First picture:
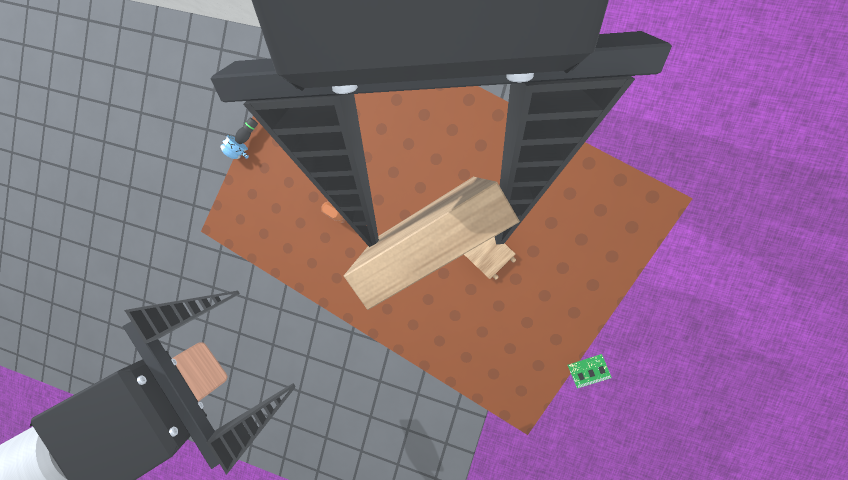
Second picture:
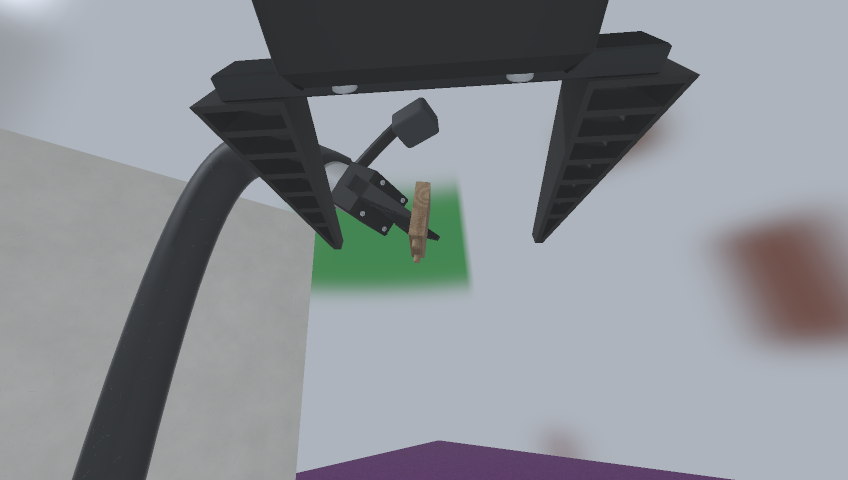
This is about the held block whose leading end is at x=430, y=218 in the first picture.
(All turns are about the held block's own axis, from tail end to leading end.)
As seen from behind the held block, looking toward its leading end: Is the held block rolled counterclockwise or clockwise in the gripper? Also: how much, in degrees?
counterclockwise, 29.7 deg

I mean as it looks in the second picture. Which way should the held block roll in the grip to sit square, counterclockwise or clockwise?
counterclockwise

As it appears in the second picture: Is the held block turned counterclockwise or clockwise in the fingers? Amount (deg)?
clockwise, 29.7 deg

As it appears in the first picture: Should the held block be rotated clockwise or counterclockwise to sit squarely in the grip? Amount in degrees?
clockwise, 29.7 deg
